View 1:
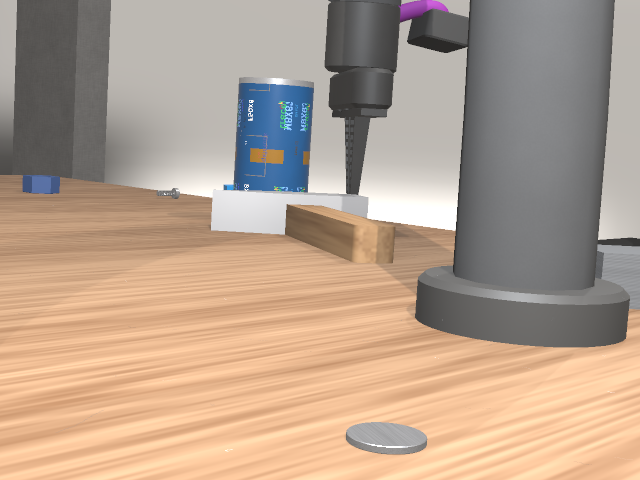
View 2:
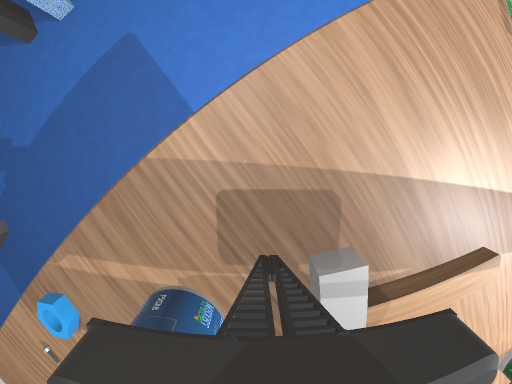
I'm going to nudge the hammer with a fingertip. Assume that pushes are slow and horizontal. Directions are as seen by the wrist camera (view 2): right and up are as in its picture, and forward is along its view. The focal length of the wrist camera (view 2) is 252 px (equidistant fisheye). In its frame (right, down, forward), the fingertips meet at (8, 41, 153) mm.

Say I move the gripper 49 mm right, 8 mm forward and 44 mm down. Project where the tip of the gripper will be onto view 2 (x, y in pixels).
(335, 311)

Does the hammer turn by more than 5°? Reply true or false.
true
